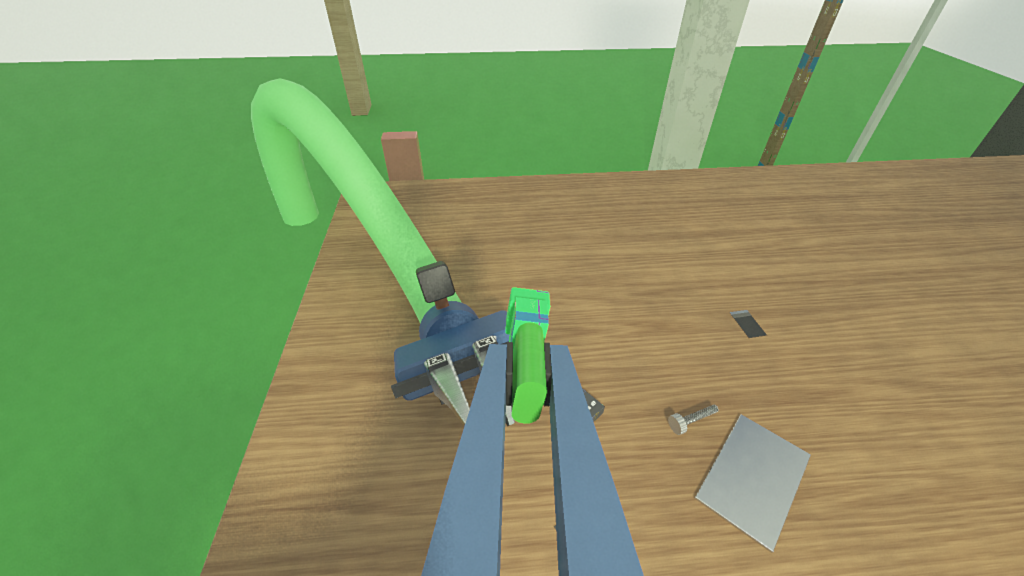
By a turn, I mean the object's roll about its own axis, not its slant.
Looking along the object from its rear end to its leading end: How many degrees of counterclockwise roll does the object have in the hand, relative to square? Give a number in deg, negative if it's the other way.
-7.6
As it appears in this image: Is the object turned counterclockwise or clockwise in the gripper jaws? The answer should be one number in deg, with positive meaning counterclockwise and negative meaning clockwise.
-7.6
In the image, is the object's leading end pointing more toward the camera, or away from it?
Away
